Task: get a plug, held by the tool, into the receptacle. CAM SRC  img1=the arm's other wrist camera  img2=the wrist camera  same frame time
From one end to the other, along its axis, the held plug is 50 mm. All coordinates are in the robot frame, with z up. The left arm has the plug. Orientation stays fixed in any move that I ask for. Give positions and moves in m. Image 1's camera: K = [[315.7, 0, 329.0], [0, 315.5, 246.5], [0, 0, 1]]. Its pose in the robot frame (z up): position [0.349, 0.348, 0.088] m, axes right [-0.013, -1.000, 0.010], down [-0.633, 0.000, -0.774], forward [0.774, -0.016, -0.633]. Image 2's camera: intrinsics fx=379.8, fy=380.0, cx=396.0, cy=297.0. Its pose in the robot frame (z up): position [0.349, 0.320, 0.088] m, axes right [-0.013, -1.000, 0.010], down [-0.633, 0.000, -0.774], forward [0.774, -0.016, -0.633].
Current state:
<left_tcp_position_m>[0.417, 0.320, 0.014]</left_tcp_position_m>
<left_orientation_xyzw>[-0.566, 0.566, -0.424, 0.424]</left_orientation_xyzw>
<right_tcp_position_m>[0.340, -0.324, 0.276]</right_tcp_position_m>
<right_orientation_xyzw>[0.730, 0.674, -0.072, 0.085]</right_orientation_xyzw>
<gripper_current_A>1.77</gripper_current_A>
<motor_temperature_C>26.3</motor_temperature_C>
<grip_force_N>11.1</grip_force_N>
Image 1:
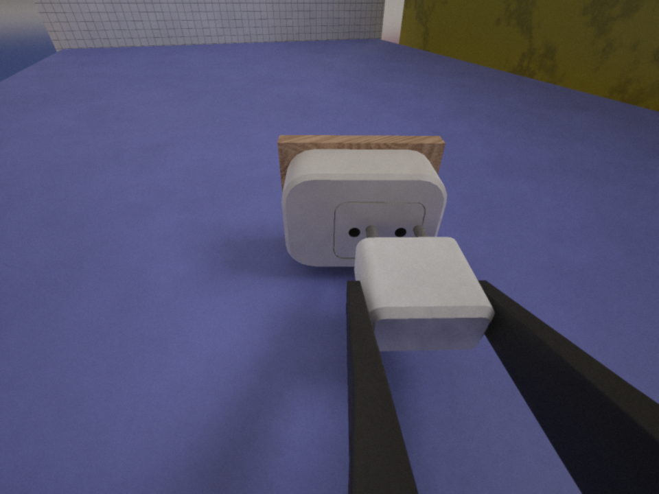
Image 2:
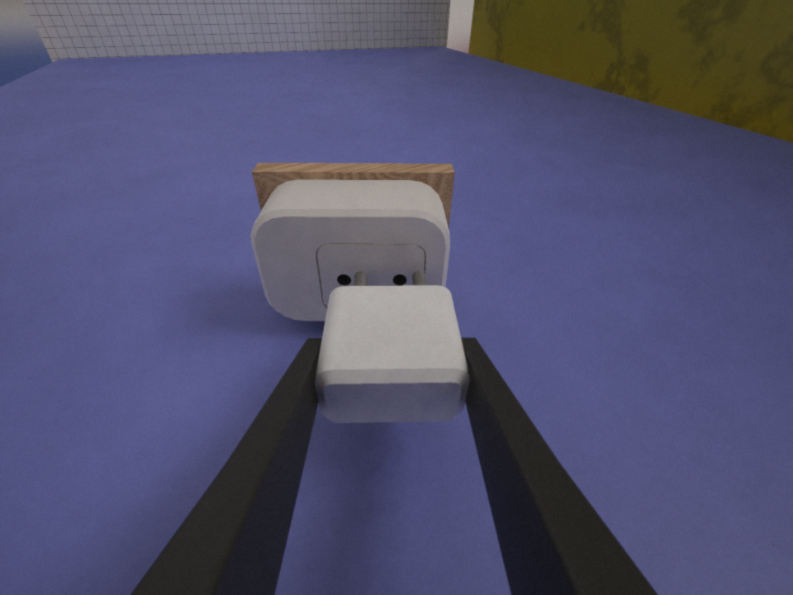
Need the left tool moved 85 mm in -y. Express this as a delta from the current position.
[0.000, -0.085, 0.000]
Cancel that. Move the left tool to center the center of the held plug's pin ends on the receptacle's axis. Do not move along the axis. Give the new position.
[0.417, 0.326, 0.010]
